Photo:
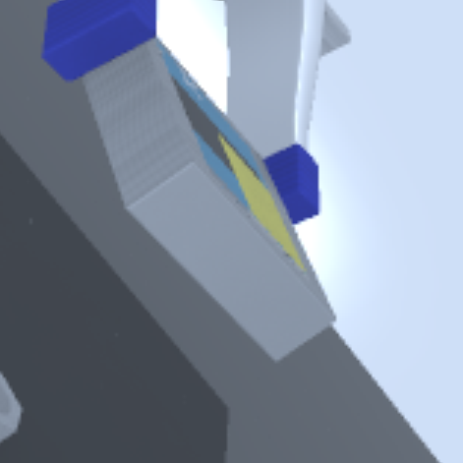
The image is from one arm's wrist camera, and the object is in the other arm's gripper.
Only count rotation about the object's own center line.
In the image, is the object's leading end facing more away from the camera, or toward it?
toward

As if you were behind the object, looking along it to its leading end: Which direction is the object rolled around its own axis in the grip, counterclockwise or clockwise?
counterclockwise
